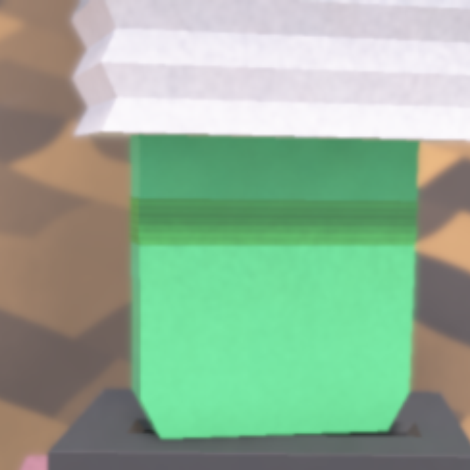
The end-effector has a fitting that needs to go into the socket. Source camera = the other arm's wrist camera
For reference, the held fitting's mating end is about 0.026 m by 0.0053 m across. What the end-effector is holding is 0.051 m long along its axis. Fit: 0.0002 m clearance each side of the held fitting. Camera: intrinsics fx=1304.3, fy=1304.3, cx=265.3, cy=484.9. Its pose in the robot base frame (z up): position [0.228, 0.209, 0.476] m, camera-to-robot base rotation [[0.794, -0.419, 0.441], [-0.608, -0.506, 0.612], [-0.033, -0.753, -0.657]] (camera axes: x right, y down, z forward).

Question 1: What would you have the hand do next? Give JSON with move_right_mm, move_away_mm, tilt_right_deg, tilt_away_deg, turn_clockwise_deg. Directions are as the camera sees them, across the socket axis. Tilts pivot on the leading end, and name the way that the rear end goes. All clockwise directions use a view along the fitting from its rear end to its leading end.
{"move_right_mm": 0.4, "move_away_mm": 2.5, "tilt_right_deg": -1, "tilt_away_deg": 0, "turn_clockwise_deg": 16}
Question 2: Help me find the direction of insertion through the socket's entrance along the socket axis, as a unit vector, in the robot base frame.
[-0.31, -0.34, -0.89]
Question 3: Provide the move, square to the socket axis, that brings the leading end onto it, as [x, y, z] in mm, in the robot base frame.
[1.6, 1.5, -1.1]
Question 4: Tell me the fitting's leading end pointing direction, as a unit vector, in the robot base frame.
[-0.32, -0.34, -0.89]
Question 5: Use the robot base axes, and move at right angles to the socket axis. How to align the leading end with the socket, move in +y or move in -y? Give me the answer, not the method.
+y
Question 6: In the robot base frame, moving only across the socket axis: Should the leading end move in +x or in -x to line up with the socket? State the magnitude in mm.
1.6 mm +x
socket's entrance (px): x=274, y=427
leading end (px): x=270, y=429
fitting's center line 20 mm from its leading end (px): x=274, y=218
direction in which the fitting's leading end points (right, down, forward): [-0.02, 0.97, 0.24]
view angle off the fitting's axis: 79 deg
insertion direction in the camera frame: [-0.01, 0.97, 0.24]
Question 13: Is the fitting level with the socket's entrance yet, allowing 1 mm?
yes
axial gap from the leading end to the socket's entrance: 0.3 mm
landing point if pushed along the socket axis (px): x=270, y=432
